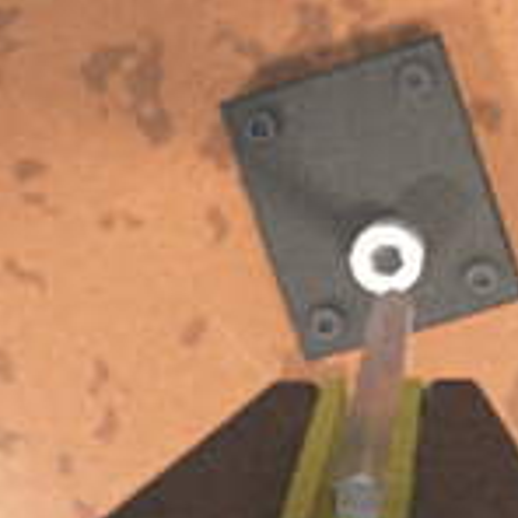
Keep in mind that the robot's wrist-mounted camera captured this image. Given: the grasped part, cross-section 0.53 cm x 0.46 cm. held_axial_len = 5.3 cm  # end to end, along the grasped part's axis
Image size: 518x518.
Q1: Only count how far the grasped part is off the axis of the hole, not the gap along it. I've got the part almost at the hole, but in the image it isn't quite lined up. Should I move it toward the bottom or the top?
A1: top

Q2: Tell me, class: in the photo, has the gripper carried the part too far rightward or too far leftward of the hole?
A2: It has carried it too far rightward.

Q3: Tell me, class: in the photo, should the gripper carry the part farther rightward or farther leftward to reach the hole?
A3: It should carry it farther leftward.

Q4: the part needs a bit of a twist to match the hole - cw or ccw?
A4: ccw

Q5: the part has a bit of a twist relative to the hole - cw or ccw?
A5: cw

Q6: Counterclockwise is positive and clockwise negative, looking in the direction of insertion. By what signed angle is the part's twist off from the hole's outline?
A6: -16°

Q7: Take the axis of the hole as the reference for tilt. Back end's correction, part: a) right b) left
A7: b

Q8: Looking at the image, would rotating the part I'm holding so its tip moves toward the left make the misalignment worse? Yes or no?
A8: Yes

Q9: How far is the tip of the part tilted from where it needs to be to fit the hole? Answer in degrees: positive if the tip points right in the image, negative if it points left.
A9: -2°

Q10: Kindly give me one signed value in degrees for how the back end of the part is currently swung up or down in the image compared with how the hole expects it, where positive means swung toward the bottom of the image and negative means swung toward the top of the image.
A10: +4°

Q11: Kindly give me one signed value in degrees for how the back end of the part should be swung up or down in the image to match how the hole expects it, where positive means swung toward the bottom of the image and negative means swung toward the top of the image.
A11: -4°

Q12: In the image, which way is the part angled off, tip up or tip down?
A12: Tip up
